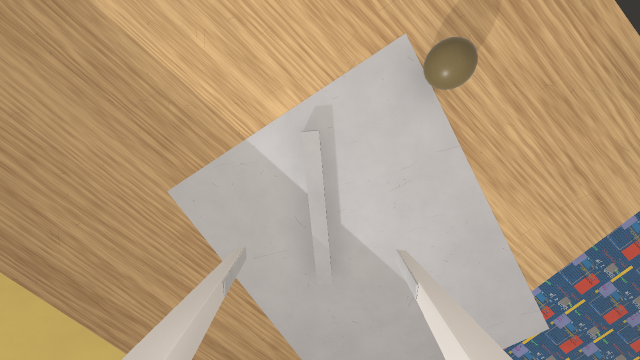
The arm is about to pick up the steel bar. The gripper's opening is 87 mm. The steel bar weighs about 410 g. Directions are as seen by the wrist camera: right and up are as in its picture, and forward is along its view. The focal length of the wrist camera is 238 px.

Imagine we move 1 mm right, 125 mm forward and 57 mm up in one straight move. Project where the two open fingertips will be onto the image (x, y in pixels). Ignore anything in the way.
(282, 167) and (360, 168)

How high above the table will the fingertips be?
-8 mm

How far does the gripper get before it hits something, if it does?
About 130 mm
